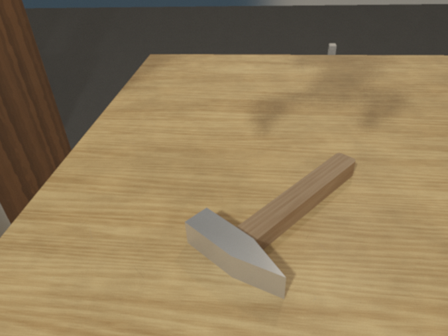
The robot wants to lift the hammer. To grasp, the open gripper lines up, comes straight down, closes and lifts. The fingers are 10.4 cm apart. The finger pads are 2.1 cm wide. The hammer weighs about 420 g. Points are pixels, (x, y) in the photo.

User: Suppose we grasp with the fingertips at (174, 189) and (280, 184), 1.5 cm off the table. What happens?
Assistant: A finger hits the hammer on the way in.
